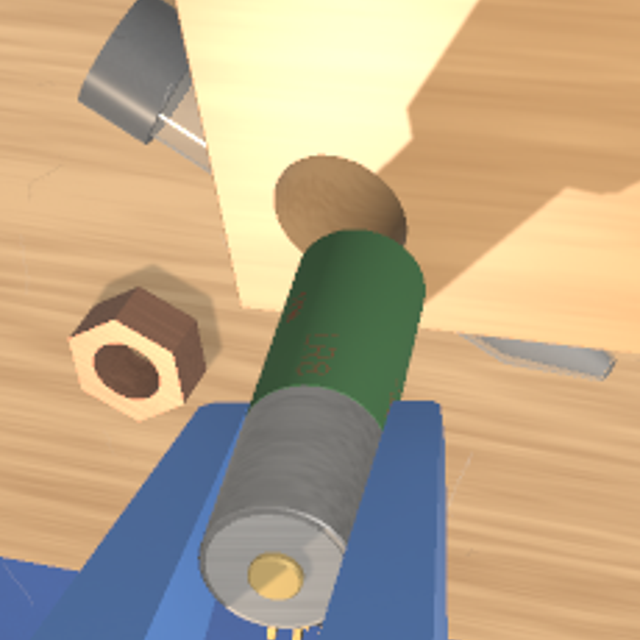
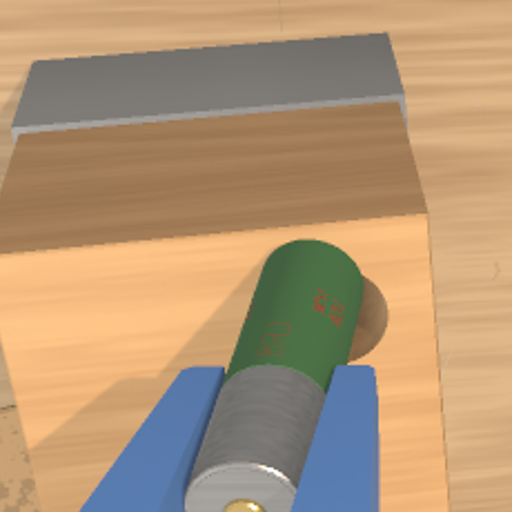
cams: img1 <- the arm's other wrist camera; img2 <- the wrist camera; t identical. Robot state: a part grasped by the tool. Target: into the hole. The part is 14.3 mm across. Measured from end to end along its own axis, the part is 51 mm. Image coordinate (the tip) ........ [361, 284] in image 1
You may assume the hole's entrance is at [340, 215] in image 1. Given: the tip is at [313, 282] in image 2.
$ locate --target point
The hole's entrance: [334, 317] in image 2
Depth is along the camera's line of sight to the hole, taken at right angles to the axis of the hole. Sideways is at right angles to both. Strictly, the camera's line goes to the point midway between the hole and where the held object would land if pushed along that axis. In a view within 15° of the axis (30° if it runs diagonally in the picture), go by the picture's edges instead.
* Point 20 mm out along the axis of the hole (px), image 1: [271, 323]
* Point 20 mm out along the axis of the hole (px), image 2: [342, 387]
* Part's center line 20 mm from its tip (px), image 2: [289, 363]
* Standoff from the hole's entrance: 2.5 mm
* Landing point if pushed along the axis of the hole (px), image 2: [312, 274]
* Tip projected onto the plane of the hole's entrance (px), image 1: [369, 271]
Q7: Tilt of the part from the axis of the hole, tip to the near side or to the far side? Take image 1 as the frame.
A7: Far side
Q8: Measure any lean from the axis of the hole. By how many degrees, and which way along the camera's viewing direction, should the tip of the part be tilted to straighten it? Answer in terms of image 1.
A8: 10° toward the camera
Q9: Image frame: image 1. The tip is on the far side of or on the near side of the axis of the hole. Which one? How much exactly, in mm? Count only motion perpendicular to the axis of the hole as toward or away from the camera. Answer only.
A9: 4.6 mm to the far side
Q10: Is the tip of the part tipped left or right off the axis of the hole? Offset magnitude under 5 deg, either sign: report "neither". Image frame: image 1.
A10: Left
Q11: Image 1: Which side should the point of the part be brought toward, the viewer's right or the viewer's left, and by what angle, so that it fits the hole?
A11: The viewer's right, 7°
